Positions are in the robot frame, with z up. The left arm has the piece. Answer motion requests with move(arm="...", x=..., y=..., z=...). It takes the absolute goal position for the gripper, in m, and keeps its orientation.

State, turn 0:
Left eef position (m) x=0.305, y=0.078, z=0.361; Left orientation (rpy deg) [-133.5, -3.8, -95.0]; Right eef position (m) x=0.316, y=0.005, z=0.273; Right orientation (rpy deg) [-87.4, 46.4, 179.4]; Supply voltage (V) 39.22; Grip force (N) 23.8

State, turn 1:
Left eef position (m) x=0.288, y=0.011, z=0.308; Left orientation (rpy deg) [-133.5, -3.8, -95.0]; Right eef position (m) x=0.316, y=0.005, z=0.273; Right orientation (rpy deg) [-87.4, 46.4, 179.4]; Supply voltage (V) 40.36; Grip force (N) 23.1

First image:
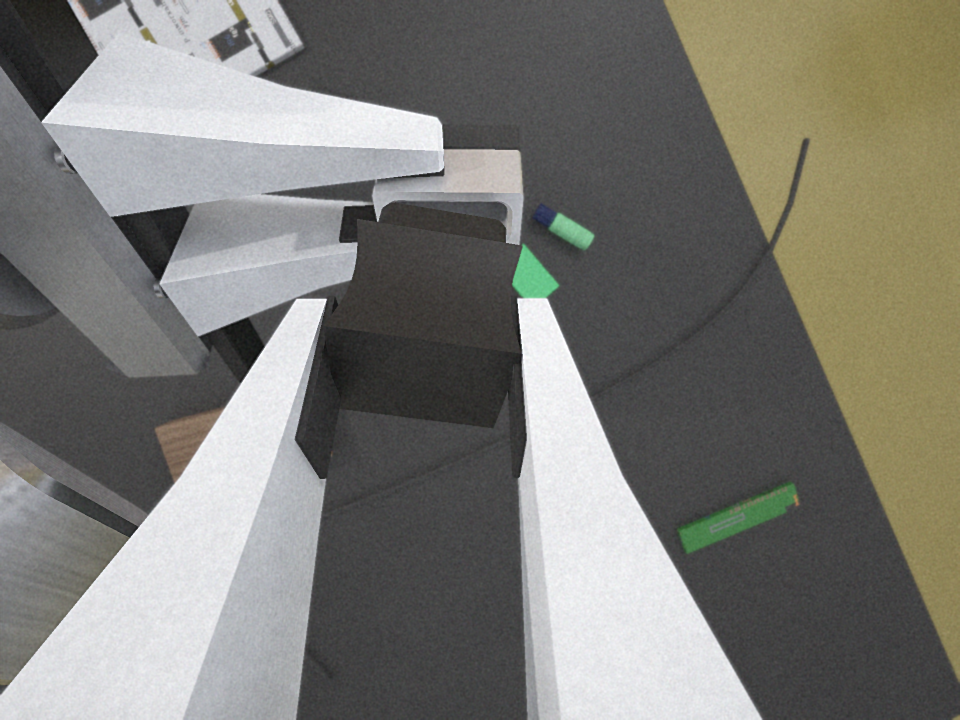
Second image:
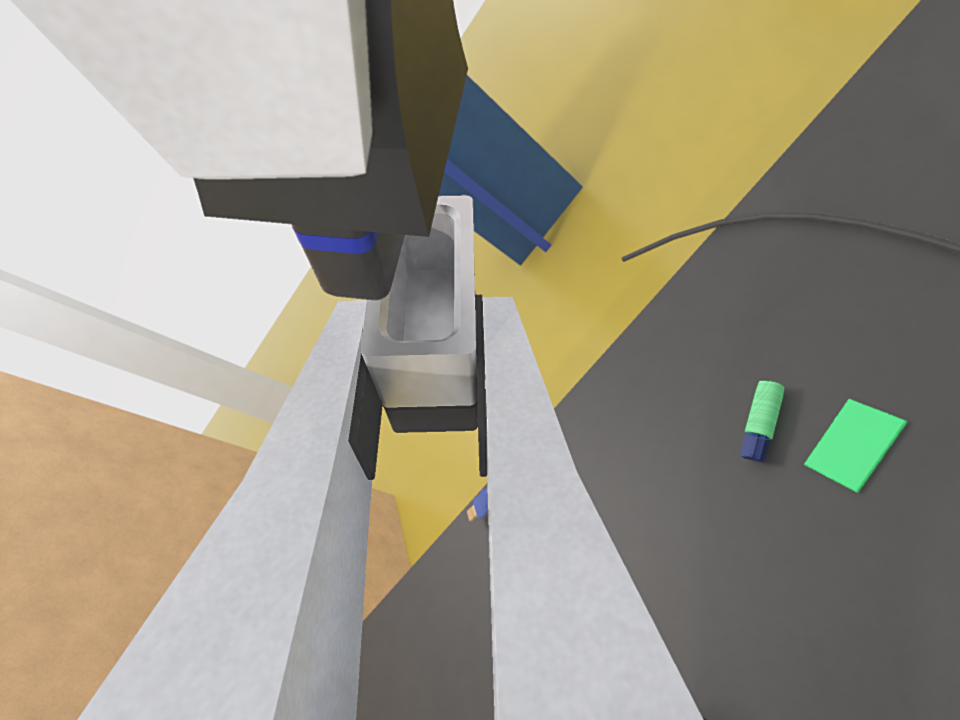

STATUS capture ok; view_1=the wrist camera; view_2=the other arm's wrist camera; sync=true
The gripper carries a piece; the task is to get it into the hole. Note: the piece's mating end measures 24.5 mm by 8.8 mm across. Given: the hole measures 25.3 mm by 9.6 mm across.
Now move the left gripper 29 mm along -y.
move(arm="left", x=0.288, y=-0.018, z=0.308)

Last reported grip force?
23.1 N
